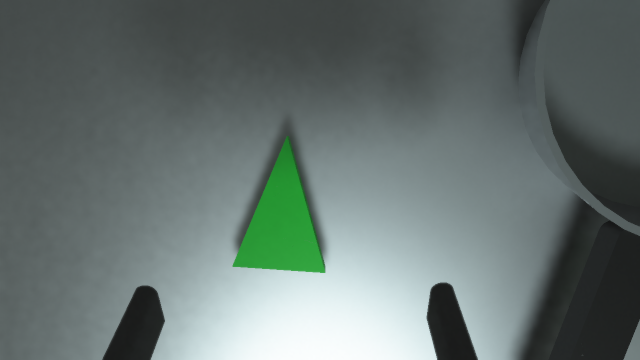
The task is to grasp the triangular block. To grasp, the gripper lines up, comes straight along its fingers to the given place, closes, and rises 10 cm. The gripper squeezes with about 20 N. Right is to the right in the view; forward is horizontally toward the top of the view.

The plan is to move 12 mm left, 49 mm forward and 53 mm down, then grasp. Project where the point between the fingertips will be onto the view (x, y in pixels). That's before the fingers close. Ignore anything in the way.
[274, 150]

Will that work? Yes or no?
No
